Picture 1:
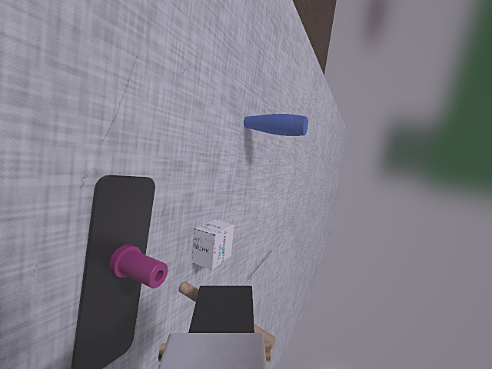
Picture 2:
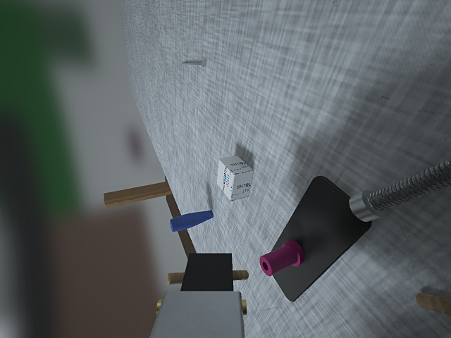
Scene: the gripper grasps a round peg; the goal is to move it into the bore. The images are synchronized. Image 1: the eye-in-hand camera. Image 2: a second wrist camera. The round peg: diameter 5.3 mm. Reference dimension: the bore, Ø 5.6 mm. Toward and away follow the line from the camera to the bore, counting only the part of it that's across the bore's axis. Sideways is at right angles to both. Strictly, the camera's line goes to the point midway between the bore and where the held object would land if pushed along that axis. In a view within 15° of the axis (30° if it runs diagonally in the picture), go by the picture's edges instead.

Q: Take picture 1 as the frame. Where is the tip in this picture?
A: x=181, y=285
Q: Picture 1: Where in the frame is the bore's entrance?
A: x=159, y=275
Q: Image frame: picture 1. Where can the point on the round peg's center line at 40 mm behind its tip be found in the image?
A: x=255, y=332
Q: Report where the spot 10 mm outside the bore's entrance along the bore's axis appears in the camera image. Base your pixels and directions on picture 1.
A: x=174, y=282
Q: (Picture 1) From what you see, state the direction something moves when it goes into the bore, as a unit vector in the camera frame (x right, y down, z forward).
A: [-0.88, -0.17, 0.44]
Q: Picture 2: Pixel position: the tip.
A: x=247, y=274
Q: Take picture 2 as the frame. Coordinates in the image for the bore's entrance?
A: x=265, y=266
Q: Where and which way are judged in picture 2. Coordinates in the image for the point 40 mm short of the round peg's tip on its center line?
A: x=184, y=277
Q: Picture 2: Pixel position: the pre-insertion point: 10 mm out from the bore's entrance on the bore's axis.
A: x=252, y=272
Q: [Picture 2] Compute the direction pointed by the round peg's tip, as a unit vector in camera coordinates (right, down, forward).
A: [0.88, 0.19, 0.44]
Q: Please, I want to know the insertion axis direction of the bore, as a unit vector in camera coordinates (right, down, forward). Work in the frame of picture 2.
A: [0.88, -0.17, 0.44]
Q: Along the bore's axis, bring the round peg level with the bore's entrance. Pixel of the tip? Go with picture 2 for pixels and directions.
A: x=265, y=266
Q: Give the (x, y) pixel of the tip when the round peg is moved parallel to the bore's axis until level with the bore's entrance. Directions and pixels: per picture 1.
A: x=159, y=275
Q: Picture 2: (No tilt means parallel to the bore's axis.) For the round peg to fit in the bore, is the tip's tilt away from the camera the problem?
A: Yes
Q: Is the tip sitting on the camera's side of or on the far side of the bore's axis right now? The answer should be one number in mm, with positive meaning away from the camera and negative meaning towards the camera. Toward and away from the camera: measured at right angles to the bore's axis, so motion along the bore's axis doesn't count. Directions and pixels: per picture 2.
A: 0
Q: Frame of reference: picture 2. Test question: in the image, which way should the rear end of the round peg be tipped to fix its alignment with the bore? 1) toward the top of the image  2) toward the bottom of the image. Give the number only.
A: 2
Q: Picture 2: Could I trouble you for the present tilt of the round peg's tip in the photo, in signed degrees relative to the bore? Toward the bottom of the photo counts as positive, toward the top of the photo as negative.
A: +16°
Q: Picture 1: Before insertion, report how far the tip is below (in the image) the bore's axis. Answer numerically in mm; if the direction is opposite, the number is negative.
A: 0
